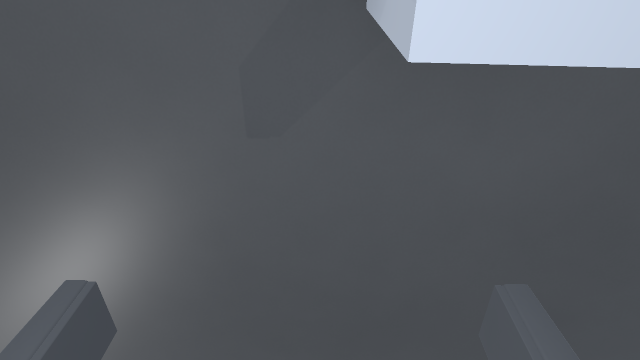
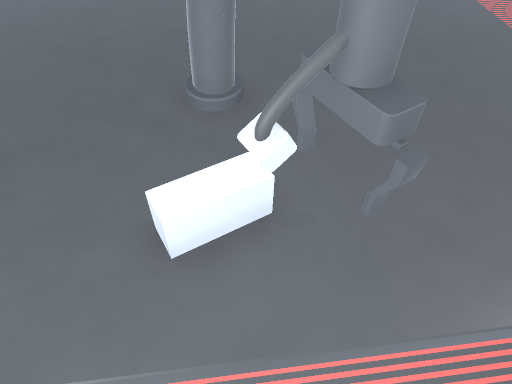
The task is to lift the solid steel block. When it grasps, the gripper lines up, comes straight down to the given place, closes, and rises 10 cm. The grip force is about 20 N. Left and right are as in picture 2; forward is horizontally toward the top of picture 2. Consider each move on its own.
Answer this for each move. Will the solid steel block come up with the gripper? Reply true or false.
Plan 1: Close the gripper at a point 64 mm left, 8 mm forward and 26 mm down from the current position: false
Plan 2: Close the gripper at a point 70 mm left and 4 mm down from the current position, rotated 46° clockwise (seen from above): false
